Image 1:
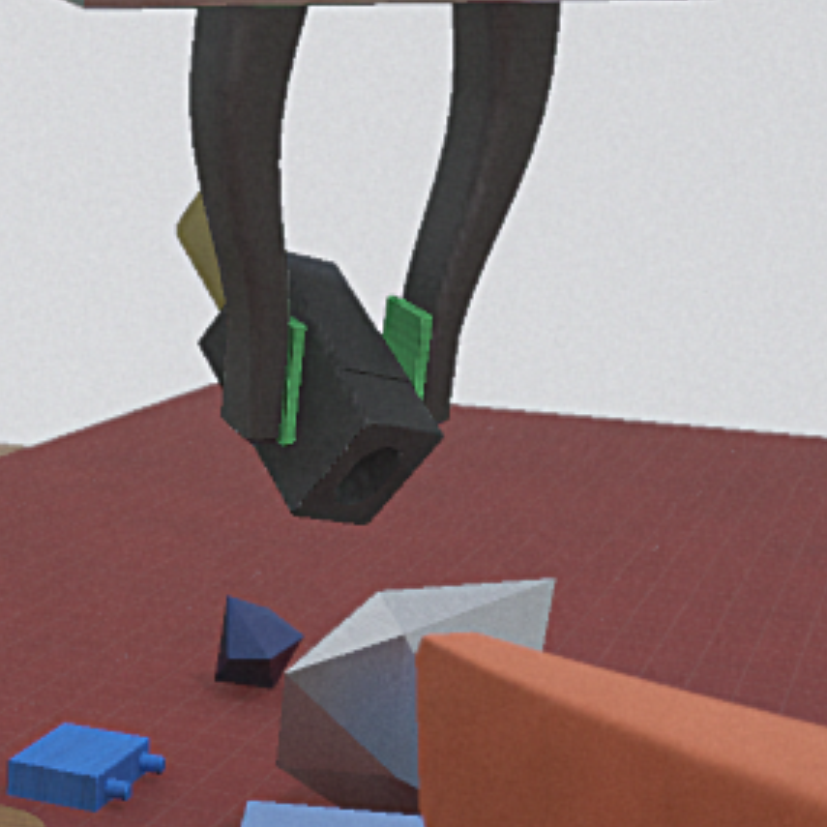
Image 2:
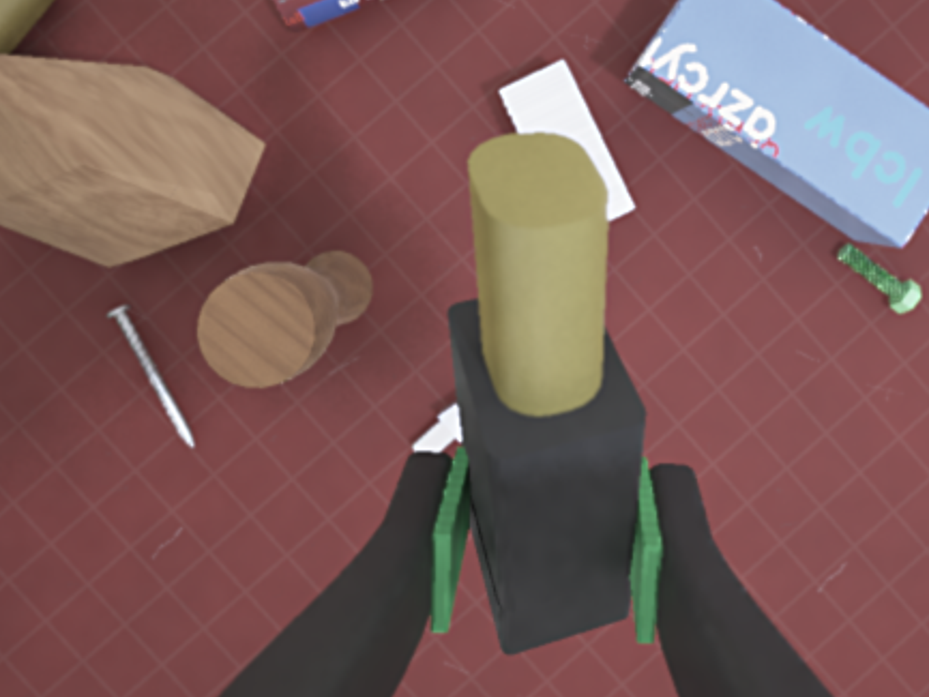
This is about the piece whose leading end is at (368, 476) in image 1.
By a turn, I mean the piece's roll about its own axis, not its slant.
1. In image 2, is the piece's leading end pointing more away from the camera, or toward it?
away

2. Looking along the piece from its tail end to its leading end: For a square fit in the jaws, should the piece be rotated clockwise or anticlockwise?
clockwise
